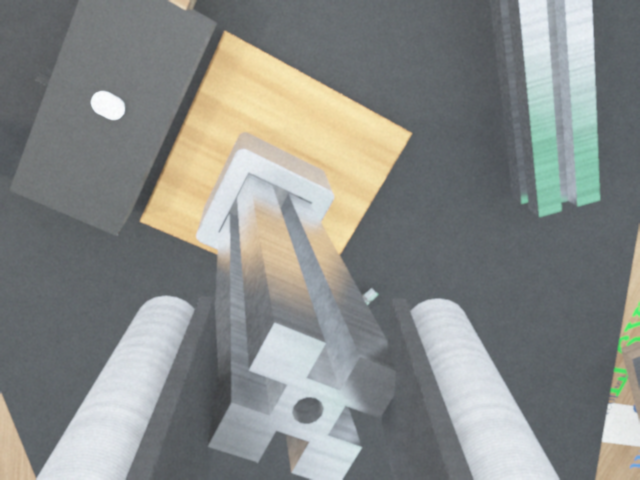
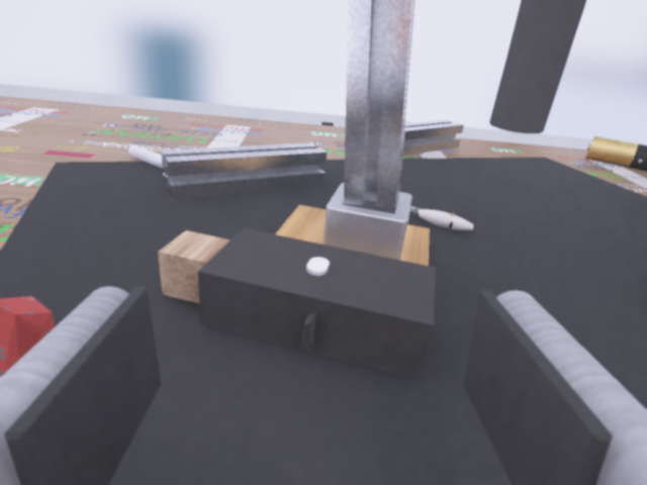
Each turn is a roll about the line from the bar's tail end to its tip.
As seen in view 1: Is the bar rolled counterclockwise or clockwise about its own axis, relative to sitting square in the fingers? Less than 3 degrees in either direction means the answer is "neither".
Clockwise
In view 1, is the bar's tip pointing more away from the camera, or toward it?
Away
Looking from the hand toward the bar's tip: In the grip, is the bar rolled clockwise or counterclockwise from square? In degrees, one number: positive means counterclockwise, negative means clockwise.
-26.8
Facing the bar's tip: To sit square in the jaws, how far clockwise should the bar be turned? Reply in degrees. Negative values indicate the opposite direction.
26.8
